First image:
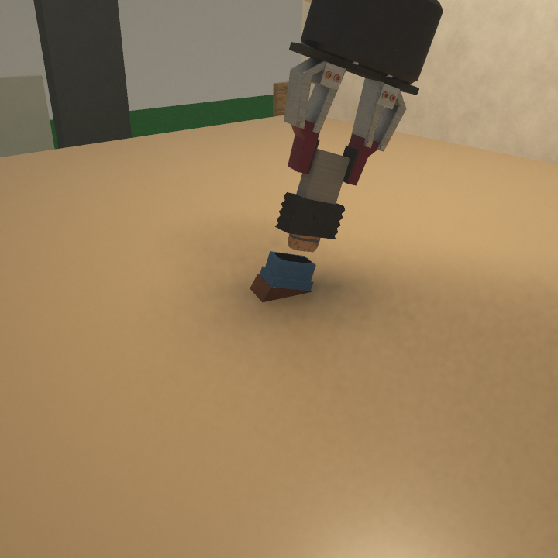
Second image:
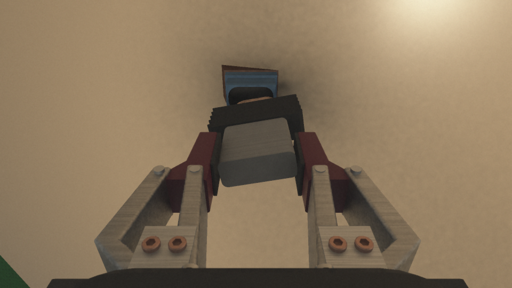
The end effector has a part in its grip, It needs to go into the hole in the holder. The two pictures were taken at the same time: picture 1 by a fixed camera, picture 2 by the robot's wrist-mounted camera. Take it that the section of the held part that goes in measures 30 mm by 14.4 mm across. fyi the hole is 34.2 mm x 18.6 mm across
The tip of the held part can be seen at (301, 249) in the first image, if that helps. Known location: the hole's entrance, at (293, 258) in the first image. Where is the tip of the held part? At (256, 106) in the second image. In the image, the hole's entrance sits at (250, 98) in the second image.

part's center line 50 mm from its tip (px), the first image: (317, 194)
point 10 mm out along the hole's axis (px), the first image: (296, 247)
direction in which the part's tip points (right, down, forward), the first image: [-0.27, 0.93, 0.26]
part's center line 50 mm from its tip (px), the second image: (256, 136)
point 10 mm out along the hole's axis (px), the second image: (250, 103)
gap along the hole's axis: 0.0099 m
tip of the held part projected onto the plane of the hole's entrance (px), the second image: (256, 100)
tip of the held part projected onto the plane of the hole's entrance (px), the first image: (297, 259)

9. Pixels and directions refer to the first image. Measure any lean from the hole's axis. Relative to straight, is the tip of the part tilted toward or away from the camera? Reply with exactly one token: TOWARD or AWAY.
TOWARD

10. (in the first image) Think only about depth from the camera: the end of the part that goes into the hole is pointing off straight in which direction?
Toward the camera

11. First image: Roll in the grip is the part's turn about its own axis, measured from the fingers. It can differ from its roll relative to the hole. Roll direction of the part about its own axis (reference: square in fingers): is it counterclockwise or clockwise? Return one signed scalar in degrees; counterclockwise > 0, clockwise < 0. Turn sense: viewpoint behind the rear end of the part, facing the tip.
10.0

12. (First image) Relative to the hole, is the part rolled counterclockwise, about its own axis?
yes

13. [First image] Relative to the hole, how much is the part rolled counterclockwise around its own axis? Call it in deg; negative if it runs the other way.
10.0
